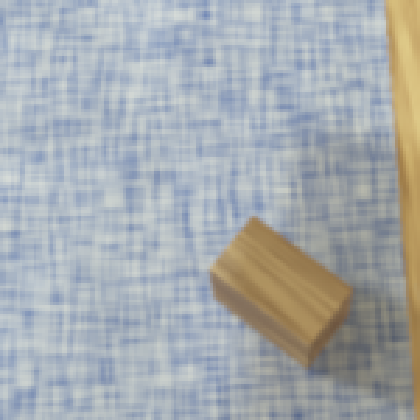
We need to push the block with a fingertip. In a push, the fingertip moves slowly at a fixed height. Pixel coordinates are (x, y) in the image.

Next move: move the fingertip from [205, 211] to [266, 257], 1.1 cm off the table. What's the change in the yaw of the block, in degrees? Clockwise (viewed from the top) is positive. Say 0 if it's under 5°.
15

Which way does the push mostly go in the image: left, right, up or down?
right
